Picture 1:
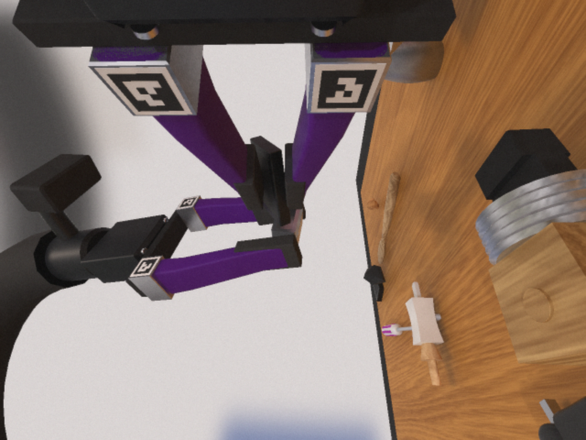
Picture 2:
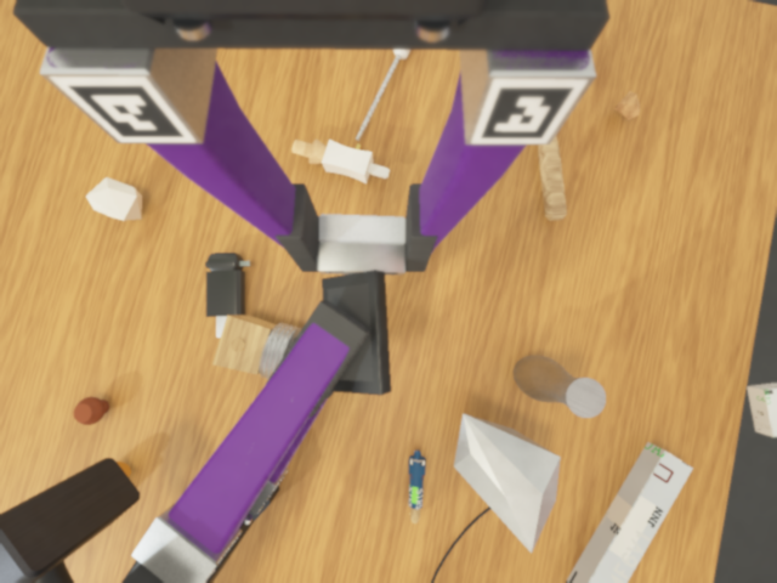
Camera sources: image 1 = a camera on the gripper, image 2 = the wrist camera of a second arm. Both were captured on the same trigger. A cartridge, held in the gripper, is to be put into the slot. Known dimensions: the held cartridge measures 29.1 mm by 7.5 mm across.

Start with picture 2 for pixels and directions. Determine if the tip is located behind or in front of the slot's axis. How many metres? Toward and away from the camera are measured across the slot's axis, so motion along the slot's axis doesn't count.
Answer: 0.0069 m in front
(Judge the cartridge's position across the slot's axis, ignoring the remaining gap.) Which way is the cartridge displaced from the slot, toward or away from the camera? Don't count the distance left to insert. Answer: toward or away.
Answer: toward
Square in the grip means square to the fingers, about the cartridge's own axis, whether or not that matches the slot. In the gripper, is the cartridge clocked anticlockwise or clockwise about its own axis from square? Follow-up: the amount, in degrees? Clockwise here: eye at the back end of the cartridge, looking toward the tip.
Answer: 27° anticlockwise
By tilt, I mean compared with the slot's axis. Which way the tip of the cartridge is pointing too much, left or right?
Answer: It points too much to the left.
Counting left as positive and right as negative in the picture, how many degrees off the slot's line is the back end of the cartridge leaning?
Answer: -4°
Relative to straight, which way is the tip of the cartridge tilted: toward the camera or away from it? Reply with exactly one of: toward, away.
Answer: away
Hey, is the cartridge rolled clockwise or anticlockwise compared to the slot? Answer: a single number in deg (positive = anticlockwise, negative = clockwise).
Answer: +37
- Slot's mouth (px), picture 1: [287, 212]
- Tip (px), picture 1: [276, 213]
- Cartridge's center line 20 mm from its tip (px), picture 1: [272, 187]
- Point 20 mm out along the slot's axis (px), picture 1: [286, 187]
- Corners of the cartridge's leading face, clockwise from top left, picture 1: [262, 205], [272, 202], [291, 223], [280, 227]
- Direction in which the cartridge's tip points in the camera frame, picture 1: [0.10, 0.80, 0.60]
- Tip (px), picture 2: [352, 275]
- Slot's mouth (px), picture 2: [361, 273]
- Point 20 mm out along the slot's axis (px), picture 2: [361, 318]
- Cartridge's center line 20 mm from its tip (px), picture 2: [354, 323]
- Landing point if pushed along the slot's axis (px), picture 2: [352, 271]
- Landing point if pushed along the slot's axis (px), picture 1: [276, 215]
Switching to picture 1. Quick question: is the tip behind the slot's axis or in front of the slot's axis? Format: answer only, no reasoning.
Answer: In front
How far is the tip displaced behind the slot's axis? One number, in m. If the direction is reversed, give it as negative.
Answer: -0.0022
